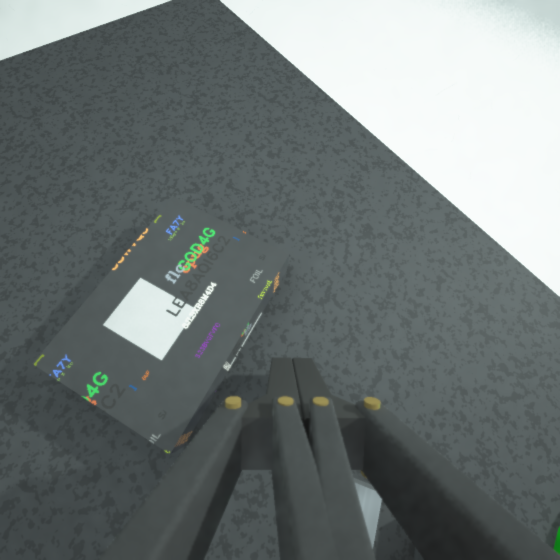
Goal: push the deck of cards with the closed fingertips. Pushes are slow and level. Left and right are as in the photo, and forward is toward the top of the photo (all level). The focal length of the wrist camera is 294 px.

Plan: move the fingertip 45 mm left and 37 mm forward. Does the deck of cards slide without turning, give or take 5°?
No
